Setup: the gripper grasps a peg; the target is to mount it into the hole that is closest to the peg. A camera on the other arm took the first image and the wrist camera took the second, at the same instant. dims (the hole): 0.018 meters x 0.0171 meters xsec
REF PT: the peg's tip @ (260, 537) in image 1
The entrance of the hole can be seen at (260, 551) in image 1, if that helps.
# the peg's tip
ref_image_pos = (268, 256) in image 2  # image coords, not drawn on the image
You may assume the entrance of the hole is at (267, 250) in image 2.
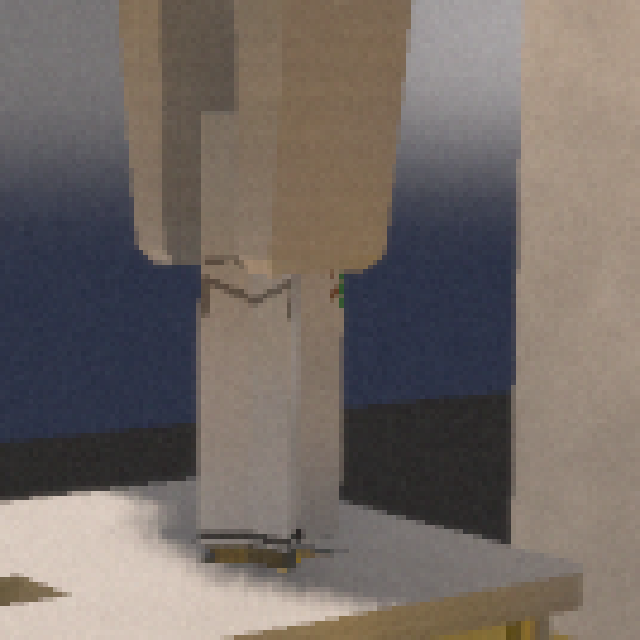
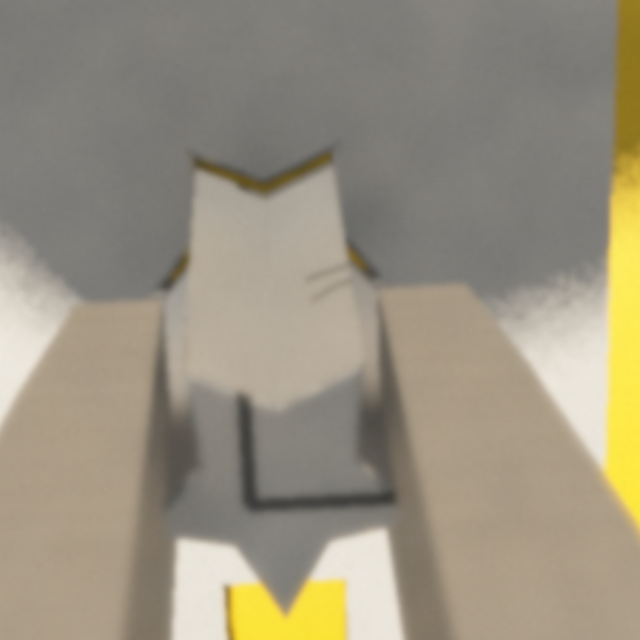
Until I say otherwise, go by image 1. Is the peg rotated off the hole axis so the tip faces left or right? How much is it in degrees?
0°
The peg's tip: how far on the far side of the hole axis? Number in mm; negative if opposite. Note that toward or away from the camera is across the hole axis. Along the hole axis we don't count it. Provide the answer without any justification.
0.0
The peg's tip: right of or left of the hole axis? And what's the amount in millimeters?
0.0 mm
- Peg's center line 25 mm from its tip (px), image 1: (263, 319)
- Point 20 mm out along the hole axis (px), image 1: (262, 378)
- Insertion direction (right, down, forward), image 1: [0.00, 0.99, 0.10]
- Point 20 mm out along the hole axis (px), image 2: (270, 328)
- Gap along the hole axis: 1.6 mm
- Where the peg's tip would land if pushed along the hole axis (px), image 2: (267, 250)
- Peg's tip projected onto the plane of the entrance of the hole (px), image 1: (260, 551)
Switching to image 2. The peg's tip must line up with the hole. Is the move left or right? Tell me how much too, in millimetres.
0.0 mm
